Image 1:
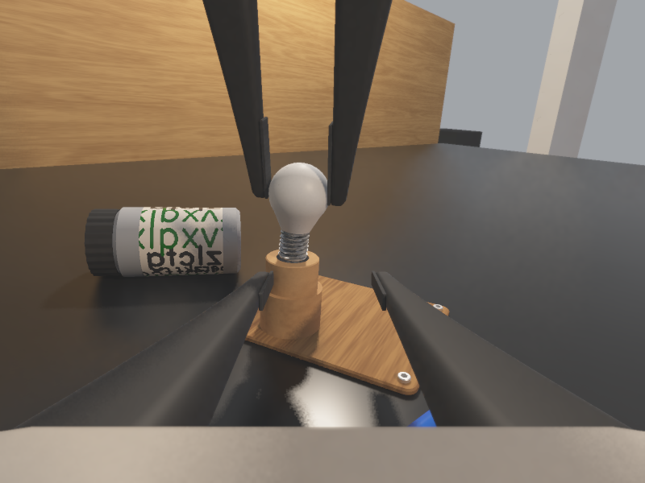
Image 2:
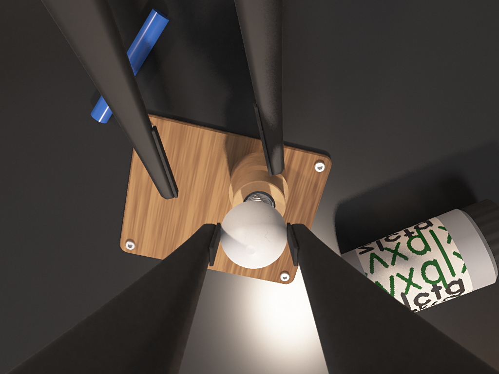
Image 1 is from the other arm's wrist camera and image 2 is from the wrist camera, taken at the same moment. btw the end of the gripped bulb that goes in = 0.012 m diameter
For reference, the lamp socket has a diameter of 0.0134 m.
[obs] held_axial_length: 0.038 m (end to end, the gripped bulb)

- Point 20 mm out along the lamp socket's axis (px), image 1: [294, 209]
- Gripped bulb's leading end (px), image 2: [259, 206]
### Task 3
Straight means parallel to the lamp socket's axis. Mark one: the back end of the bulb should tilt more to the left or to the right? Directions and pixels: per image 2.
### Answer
right
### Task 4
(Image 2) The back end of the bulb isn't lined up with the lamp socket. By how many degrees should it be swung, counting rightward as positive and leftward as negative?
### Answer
+4.7°
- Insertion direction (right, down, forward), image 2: [0.00, -0.39, 0.92]
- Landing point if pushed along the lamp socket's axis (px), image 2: [259, 205]
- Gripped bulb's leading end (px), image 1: [292, 255]
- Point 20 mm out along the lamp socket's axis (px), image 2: [259, 229]
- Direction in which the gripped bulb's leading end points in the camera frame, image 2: [0.08, -0.34, 0.94]
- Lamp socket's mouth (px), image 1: [292, 257]
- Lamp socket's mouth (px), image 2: [259, 206]
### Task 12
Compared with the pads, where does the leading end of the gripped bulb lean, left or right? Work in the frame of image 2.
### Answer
Right
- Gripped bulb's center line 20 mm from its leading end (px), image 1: [297, 209]
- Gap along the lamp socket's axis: 1 mm
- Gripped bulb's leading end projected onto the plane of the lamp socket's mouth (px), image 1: [292, 257]
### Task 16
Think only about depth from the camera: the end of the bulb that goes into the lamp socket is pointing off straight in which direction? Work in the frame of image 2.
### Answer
Away from the camera
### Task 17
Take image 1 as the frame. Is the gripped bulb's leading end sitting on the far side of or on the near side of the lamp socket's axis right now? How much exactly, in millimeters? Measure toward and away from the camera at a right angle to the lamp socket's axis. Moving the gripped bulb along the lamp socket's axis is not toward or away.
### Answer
0 mm
